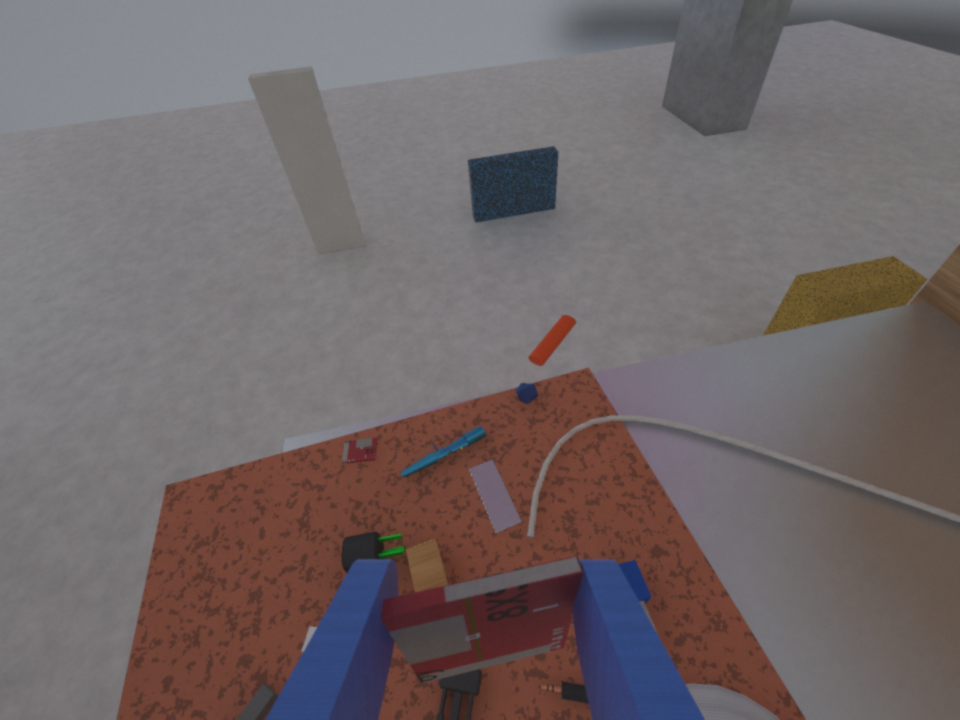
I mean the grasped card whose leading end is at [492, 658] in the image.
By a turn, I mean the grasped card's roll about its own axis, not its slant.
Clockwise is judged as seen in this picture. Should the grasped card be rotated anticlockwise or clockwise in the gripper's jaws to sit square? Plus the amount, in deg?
clockwise, 11°

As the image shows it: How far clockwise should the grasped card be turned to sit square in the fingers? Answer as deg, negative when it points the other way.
11

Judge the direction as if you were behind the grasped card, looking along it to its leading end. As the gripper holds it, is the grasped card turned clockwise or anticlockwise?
anticlockwise

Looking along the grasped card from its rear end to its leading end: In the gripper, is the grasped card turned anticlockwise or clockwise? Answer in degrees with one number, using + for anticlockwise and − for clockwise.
11
